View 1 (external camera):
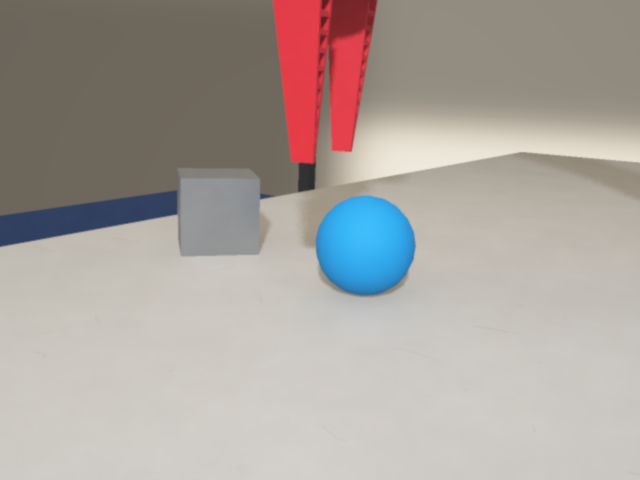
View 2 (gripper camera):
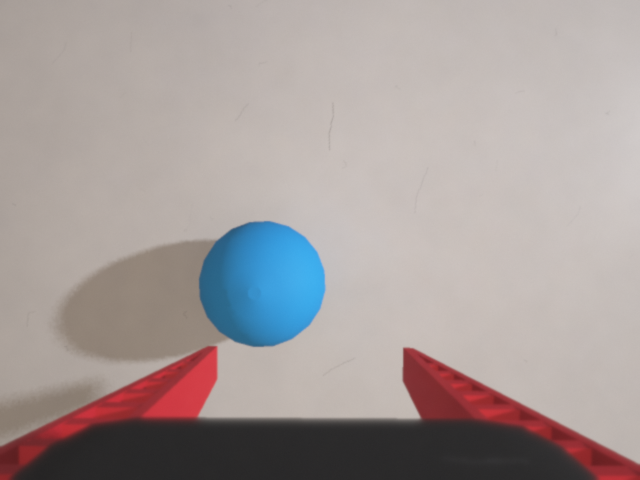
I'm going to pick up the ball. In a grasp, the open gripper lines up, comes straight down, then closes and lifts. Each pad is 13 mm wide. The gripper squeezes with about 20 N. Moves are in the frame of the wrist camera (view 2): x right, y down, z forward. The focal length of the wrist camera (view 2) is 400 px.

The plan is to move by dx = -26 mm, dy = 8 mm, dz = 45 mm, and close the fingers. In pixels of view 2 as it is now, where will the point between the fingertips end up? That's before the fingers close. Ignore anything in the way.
[260, 352]

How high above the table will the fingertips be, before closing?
47 mm

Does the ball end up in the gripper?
No

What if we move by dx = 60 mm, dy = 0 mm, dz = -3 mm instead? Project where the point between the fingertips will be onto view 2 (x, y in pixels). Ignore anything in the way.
[470, 366]

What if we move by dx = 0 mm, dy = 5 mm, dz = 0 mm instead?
[309, 377]
